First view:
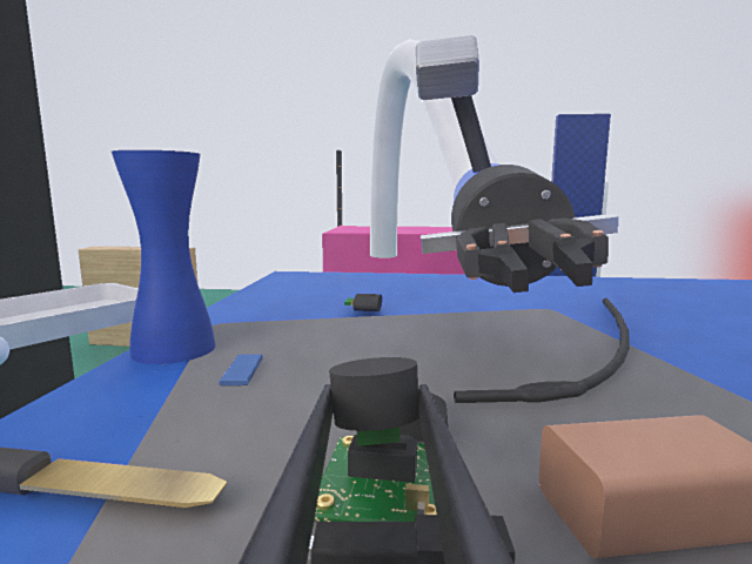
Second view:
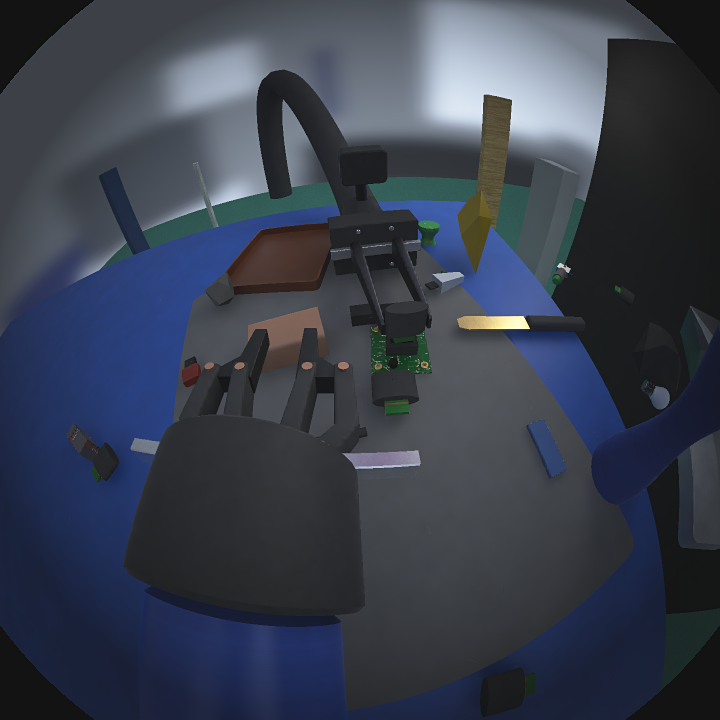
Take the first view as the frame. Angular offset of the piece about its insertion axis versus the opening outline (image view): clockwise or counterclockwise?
counterclockwise
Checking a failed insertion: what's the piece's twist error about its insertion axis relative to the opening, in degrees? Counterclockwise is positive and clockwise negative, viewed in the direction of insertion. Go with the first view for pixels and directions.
13°
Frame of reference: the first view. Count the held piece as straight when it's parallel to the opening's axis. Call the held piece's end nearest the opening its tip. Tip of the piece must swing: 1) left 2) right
1
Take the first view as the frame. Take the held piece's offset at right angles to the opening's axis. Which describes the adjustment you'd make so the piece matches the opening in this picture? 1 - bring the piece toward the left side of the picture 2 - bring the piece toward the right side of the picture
2
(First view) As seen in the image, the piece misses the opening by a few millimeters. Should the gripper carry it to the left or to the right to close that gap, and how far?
To the right, 1.6 mm
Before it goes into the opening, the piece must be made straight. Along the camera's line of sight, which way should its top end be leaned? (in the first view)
Away from the camera
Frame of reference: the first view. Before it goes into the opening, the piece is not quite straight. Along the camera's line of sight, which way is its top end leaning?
Toward the camera
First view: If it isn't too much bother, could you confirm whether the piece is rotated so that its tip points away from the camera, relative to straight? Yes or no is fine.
Yes
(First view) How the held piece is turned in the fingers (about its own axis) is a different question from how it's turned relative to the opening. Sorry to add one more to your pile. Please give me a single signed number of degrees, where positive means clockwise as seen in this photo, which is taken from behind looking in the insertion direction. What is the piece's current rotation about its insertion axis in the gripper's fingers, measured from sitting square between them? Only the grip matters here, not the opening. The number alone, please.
-5
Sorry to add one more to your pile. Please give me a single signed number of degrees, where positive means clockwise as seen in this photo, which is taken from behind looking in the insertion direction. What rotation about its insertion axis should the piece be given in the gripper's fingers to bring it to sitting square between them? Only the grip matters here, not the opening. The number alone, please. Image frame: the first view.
5
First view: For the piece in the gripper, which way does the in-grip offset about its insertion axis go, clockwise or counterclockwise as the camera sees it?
counterclockwise
